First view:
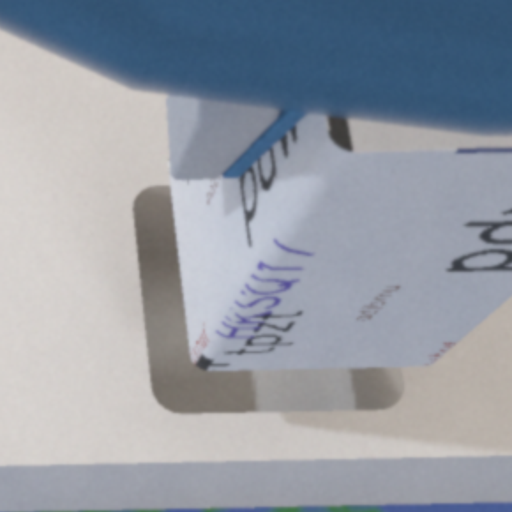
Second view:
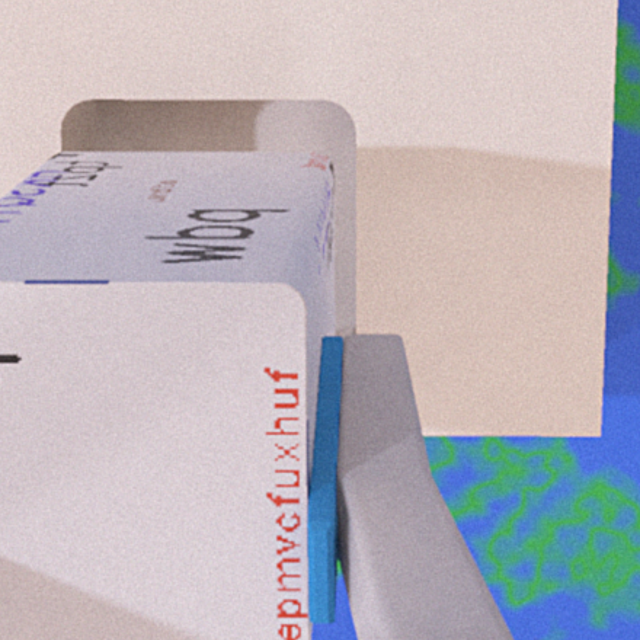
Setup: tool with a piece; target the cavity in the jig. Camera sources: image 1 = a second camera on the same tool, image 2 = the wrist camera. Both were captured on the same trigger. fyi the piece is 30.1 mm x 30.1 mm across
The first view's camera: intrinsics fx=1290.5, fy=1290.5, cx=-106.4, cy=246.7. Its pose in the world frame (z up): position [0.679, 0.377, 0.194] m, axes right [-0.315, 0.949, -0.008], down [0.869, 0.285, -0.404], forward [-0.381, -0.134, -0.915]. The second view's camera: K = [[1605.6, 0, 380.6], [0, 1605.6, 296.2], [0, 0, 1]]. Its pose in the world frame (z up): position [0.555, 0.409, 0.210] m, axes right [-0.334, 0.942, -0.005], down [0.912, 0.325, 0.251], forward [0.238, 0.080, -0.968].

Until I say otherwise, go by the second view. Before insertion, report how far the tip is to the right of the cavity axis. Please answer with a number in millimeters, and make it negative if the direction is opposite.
0

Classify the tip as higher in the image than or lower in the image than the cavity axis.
lower

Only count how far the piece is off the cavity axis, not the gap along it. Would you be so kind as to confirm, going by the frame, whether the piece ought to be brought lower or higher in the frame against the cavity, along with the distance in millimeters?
Higher, 1 mm

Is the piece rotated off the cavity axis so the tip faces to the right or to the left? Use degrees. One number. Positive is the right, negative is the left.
0.1
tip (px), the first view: (298, 254)
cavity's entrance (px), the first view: (264, 293)
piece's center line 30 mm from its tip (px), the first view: (378, 140)
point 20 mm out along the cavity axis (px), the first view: (305, 233)
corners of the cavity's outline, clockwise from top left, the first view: (130, 185), (366, 181), (409, 409), (153, 414)
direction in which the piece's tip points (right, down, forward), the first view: [0.01, 0.40, 0.91]
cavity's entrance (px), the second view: (211, 244)
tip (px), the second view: (193, 291)
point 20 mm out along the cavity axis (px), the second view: (190, 286)
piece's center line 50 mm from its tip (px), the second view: (115, 453)
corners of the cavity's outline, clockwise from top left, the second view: (58, 99), (356, 99), (356, 383), (72, 382)
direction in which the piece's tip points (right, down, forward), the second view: [0.01, -0.25, 0.97]
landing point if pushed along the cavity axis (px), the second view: (210, 256)
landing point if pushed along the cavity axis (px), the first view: (264, 302)

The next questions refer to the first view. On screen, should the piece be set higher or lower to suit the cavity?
higher

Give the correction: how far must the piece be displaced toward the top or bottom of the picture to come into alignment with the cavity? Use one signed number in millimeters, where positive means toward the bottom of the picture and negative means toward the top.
-1 mm
